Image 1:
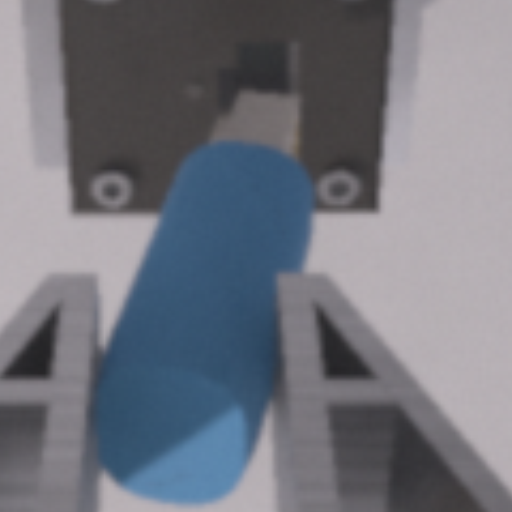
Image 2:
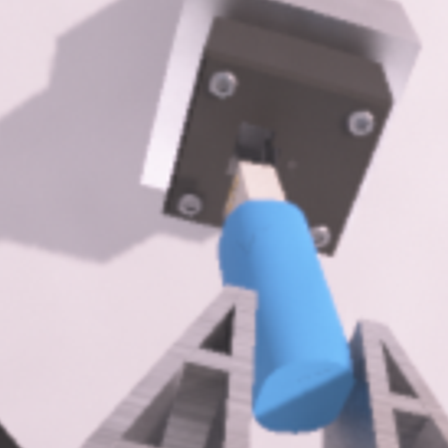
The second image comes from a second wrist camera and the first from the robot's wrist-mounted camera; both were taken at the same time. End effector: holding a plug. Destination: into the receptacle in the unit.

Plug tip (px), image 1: (268, 139)
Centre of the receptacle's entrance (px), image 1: (266, 88)
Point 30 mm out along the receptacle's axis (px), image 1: (278, 227)
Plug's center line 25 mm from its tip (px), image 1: (227, 261)
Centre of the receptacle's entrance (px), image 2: (250, 153)
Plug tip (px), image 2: (248, 190)
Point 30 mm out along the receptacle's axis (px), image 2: (243, 231)
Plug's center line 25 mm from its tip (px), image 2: (270, 273)
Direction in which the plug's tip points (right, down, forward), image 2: [-0.19, -0.65, 0.74]
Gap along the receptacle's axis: 14 mm
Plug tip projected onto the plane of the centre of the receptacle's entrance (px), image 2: (251, 157)
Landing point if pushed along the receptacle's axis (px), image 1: (263, 81)
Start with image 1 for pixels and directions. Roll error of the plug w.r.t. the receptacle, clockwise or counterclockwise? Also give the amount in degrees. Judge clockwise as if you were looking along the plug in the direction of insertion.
0 degrees
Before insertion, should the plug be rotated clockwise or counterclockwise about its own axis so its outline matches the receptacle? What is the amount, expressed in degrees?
0 degrees
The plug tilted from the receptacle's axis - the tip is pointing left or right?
Right
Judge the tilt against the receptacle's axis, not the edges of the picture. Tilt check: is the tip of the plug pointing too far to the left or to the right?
right
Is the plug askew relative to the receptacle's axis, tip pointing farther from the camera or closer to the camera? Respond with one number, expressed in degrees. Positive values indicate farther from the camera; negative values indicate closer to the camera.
2
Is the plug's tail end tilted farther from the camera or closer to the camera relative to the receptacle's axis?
Closer
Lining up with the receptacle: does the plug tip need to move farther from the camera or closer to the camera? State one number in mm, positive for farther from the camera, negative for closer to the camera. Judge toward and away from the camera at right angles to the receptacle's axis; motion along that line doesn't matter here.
1
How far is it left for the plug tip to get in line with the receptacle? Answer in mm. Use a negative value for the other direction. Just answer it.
0
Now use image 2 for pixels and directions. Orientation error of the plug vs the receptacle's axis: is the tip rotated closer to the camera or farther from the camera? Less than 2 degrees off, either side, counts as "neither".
Closer
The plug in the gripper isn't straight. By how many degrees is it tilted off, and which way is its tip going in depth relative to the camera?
3°, tip toward the camera
